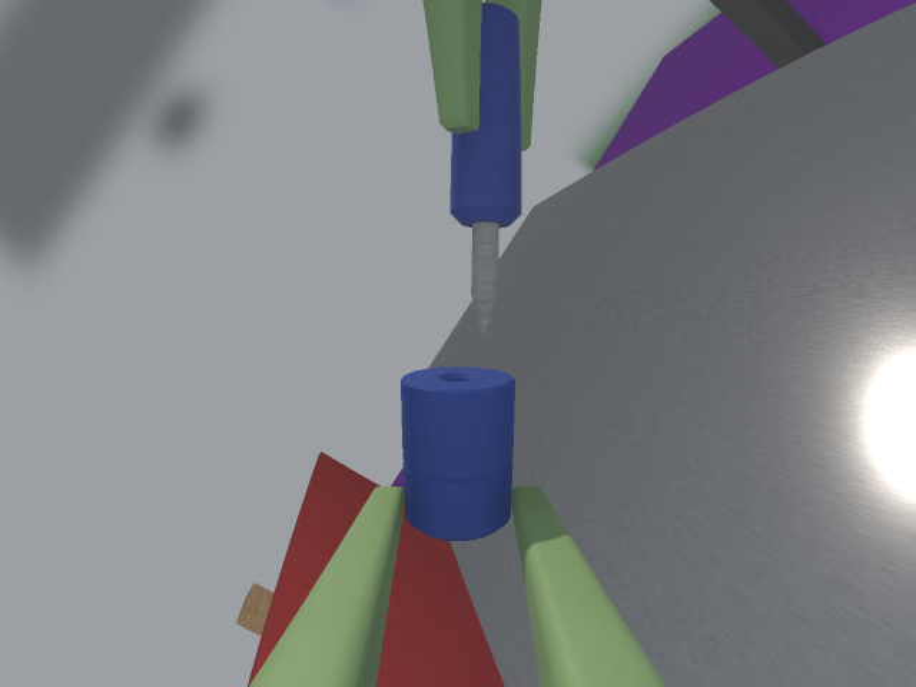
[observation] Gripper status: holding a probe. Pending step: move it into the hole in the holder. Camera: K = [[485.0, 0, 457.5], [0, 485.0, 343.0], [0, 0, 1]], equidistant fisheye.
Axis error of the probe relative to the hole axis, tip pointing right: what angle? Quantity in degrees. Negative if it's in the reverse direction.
-1
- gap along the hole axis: 7 mm
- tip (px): (483, 334)
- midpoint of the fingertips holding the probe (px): (489, 140)
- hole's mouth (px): (458, 377)
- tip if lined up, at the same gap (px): (458, 335)
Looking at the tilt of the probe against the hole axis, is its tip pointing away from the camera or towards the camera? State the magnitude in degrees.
towards, 4°
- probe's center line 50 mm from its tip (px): (486, 74)
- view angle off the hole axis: 78°
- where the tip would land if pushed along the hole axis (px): (483, 375)
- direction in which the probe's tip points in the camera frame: [-0.02, 1.00, 0.07]
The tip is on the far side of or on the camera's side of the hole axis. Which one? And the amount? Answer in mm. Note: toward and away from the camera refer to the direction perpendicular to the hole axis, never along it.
far side, 1 mm
